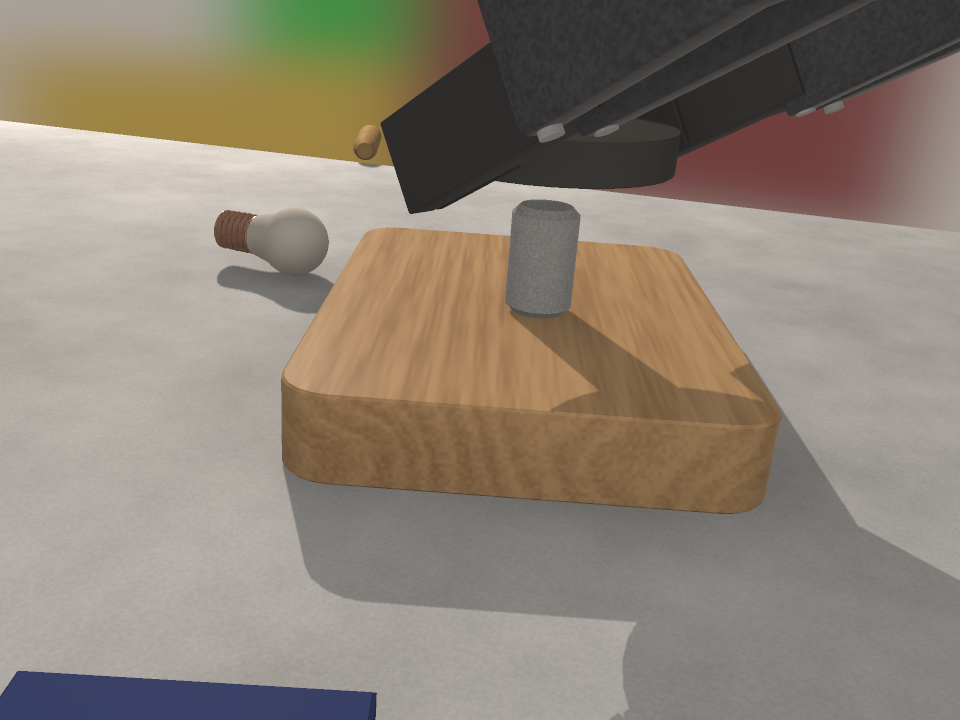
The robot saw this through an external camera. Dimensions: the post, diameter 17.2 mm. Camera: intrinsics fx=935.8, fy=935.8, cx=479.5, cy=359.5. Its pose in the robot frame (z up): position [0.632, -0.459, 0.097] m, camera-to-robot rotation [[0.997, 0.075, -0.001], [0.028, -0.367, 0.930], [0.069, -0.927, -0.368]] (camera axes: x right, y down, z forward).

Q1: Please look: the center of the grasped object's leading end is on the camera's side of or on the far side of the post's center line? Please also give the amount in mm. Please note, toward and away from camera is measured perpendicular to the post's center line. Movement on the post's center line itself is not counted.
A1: 3.9 mm to the camera's side

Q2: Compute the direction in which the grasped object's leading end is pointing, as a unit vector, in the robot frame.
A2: [0.00, 0.00, -1.00]

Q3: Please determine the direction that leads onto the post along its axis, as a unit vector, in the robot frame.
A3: [0.00, 0.00, -1.00]

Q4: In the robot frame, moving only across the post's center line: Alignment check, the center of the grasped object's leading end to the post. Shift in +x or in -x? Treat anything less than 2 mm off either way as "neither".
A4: neither

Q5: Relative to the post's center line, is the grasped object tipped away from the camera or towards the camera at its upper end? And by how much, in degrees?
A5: 0 degrees

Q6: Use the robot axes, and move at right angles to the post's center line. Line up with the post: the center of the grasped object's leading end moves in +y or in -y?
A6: +y

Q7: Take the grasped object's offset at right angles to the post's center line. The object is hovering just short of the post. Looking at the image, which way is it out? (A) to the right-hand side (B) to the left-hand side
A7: B

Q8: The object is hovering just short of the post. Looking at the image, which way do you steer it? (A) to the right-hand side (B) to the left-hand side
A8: A

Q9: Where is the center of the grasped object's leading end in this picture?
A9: (546, 162)

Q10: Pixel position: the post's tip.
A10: (547, 205)

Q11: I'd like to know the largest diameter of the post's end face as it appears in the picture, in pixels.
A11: 53

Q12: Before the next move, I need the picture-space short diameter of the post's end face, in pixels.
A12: 11

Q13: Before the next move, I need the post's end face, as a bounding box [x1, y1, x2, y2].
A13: [521, 199, 573, 211]

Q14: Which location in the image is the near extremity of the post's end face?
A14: (546, 210)

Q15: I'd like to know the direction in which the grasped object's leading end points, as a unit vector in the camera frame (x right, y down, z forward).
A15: [-0.06, 0.93, 0.37]

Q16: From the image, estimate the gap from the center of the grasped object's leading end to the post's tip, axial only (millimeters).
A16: 11.2

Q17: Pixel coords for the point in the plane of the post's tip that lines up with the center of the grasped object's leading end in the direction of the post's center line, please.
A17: (542, 208)
